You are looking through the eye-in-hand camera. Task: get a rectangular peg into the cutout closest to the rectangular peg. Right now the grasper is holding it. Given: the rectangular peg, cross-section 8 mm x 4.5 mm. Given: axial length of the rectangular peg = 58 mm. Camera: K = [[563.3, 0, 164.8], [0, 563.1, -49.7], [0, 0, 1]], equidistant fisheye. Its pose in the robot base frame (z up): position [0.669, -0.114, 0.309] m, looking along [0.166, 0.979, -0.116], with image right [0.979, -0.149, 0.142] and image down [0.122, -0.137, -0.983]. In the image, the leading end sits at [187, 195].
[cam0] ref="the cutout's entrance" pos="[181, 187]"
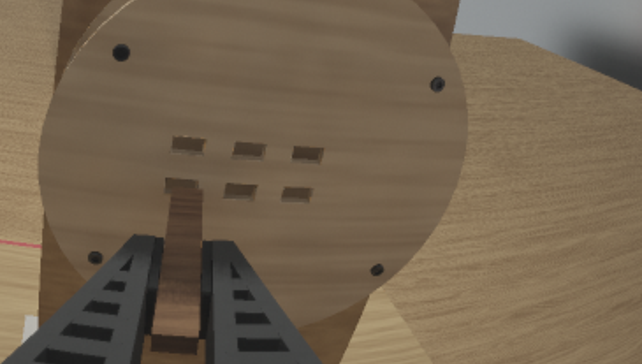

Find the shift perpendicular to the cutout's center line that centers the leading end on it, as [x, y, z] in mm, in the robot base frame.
[-1.8, 0.2, 1.9]

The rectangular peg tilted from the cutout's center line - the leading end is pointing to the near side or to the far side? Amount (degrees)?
Far side, 4°

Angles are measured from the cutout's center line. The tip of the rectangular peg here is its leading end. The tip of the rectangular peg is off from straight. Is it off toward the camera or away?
away

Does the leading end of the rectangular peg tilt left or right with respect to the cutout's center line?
Right

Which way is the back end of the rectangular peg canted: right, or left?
It's canted left.

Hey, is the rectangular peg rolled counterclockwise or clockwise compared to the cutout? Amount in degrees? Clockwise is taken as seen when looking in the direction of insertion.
Counterclockwise, 5°

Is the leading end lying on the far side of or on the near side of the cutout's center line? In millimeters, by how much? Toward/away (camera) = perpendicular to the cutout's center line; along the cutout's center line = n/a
Far side, 2.3 mm

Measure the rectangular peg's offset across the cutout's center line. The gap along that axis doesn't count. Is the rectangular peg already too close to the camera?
No

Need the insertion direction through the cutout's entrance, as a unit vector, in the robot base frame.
[0.12, 0.99, 0.00]

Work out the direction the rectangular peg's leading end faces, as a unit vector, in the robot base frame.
[0.23, 0.97, -0.05]

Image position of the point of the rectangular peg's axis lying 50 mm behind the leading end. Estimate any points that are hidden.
[176, 317]

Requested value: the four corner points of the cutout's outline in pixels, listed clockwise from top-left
[166, 177], [198, 181], [195, 196], [163, 193]

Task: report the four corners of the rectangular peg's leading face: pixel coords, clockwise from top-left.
[172, 186], [202, 188], [201, 203], [171, 201]

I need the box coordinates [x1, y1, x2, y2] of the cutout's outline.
[163, 177, 198, 196]

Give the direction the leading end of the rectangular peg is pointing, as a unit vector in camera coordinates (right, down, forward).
[0.07, -0.06, 1.00]

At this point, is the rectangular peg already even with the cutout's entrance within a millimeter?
Yes

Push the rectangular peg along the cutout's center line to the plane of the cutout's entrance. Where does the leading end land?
[186, 194]

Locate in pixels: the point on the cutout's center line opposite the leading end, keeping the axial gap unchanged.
[181, 188]

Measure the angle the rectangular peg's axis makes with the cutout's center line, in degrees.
7°
